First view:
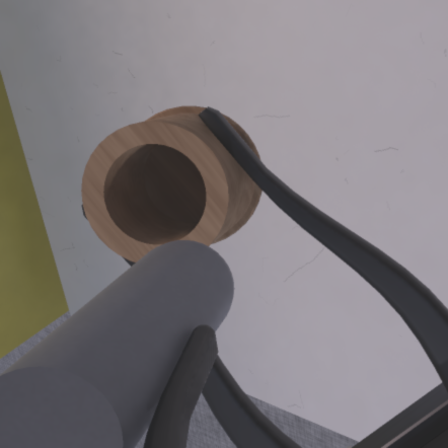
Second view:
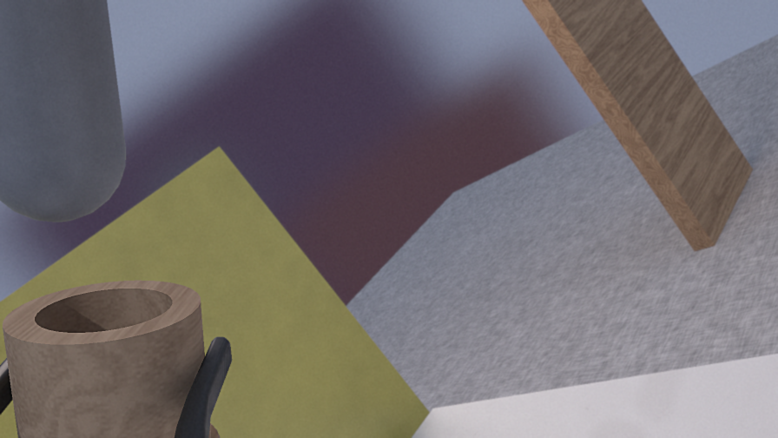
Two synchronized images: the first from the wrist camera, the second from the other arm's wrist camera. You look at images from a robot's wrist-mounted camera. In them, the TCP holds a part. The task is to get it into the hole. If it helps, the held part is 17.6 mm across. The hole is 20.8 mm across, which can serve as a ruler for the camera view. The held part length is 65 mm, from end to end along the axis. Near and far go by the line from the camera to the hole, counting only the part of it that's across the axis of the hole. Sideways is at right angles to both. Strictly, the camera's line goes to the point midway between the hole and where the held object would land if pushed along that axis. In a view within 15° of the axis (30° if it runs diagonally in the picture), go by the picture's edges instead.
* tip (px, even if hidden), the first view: x=195, y=276
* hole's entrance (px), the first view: x=155, y=194
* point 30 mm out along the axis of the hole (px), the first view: x=98, y=222
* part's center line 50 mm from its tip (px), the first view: x=93, y=386
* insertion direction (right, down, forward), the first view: [-0.01, -0.16, 0.99]
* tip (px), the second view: x=64, y=218
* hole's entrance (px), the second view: x=105, y=308
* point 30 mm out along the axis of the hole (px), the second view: x=85, y=121
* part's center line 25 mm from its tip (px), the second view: x=34, y=24
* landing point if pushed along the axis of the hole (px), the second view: x=79, y=351
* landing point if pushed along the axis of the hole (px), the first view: x=221, y=253
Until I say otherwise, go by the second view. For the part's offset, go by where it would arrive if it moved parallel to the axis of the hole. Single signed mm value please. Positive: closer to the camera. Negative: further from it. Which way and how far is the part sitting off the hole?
17
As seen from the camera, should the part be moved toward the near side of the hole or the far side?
far
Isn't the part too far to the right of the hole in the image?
No
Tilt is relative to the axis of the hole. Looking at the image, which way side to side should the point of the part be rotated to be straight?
Left
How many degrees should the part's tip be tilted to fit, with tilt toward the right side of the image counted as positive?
-2°
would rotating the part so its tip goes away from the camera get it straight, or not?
no
